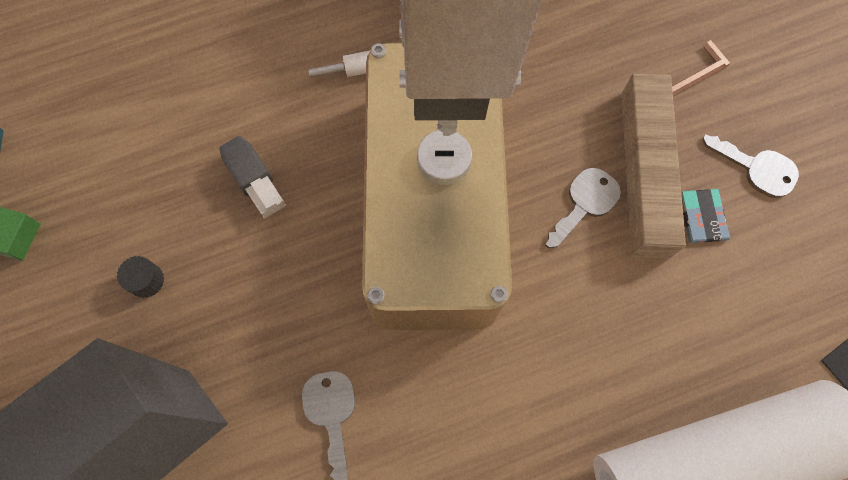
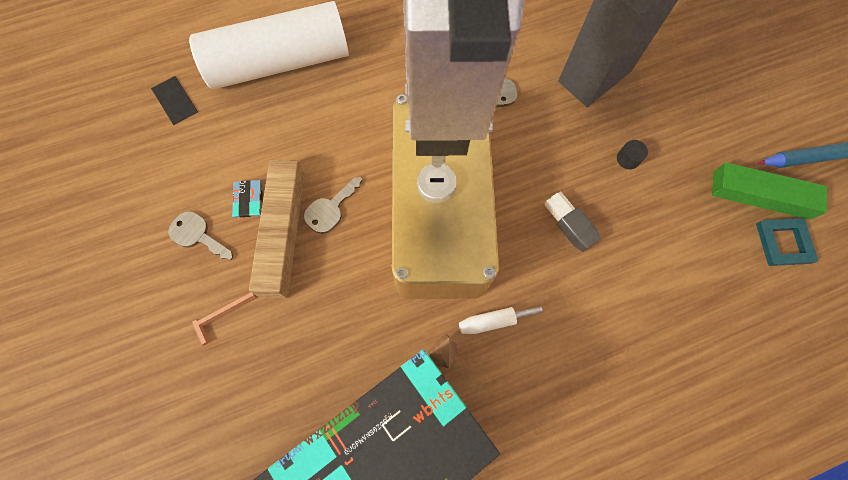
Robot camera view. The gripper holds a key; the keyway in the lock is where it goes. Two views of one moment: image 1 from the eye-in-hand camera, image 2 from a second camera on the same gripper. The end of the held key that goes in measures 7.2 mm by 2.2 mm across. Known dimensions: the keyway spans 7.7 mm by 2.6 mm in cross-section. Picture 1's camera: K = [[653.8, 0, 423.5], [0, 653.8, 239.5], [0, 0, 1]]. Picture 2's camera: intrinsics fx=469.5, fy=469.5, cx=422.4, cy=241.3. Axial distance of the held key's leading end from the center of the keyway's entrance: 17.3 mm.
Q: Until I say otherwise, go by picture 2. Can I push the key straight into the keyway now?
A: Yes. It's lined up and straight, so push it straight in.
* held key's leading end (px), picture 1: (446, 133)
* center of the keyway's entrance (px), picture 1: (444, 153)
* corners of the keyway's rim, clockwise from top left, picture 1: (434, 150), (454, 150), (454, 156), (435, 156)
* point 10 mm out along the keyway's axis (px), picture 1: (445, 142)
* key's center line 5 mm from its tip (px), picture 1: (446, 127)
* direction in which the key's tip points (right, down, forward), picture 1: [-0.01, 0.31, 0.95]
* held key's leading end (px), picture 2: (438, 165)
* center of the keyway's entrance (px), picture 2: (437, 180)
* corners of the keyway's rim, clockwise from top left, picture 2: (430, 178), (443, 178), (443, 182), (430, 182)
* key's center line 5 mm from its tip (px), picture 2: (438, 161)
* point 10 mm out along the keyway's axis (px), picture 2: (437, 172)
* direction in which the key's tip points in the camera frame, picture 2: [-0.01, 0.32, 0.95]
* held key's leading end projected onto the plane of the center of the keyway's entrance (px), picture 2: (437, 180)
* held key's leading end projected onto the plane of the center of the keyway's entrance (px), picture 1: (444, 153)
